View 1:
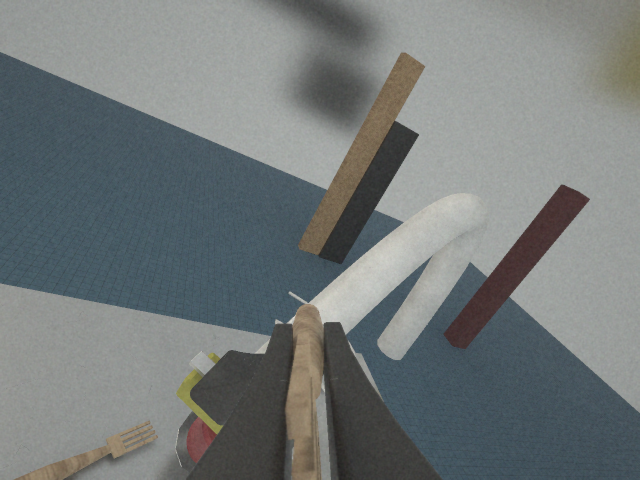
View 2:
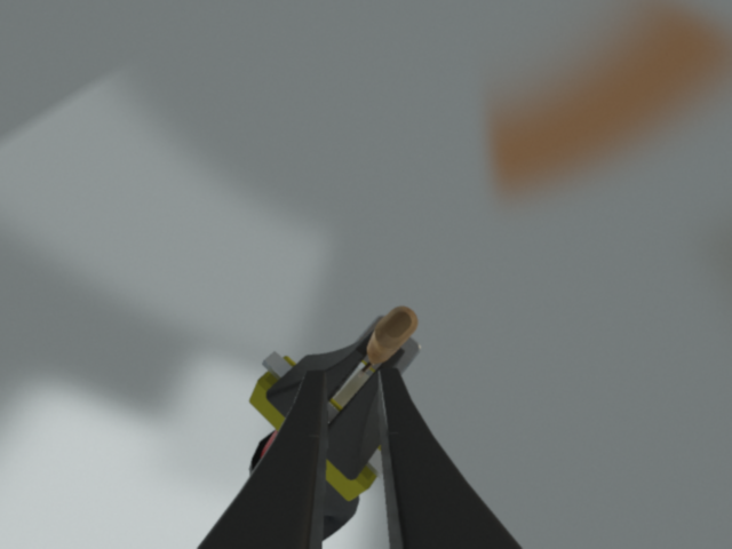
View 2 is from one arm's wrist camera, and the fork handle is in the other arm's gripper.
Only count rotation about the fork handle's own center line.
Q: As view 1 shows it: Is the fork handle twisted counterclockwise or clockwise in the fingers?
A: Counterclockwise

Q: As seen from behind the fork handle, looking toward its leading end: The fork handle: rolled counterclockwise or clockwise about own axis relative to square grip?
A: Counterclockwise

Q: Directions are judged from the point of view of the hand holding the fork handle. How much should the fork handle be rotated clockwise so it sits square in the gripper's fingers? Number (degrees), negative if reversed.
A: +5
